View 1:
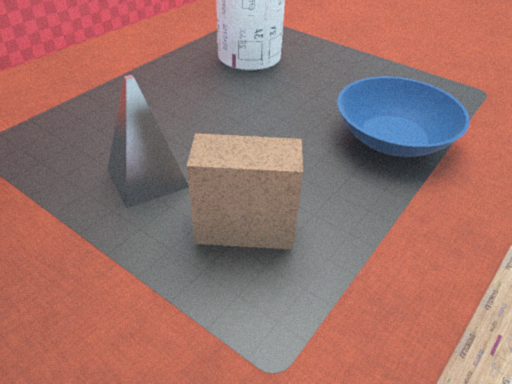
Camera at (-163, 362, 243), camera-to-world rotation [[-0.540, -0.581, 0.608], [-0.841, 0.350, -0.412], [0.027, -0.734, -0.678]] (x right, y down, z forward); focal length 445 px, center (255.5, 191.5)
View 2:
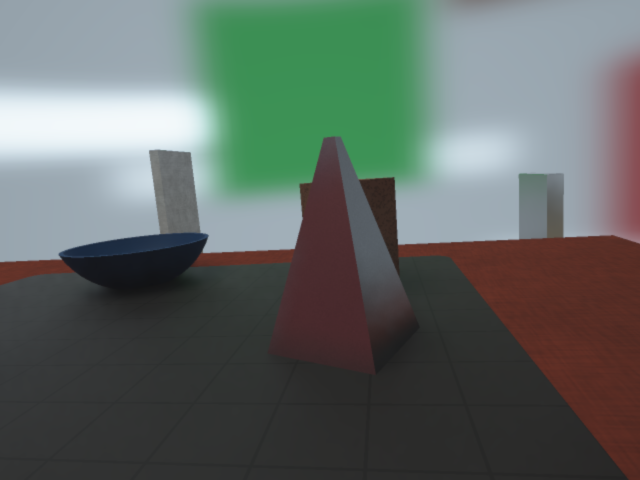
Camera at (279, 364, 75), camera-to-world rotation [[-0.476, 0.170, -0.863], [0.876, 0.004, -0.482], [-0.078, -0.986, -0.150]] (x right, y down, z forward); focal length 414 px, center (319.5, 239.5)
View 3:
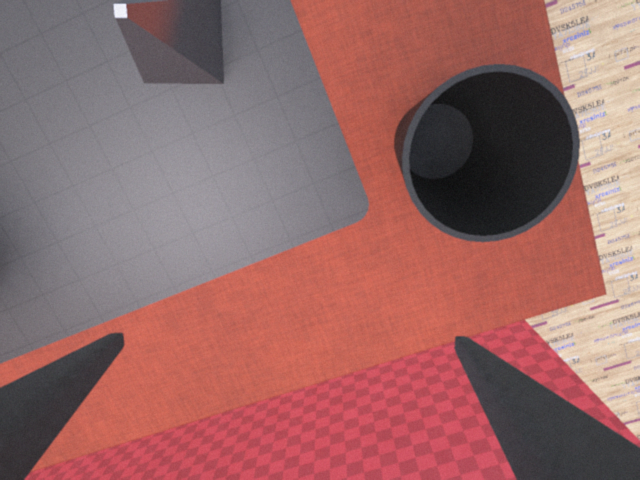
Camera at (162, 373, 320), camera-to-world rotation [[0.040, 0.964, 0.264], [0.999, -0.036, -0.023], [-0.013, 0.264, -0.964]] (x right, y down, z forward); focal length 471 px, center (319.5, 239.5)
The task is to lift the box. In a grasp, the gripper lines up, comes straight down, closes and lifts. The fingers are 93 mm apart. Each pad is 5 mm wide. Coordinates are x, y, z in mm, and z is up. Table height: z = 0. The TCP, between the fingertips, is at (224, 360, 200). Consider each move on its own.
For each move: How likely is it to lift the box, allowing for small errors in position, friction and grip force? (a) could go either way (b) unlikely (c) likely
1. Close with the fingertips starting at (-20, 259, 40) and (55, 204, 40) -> c
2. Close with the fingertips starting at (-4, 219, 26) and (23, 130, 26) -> b
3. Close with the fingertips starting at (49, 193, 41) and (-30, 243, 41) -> c
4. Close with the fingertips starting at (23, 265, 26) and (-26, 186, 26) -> b
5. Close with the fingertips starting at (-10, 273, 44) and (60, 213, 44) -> c
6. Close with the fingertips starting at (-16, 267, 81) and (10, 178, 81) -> b
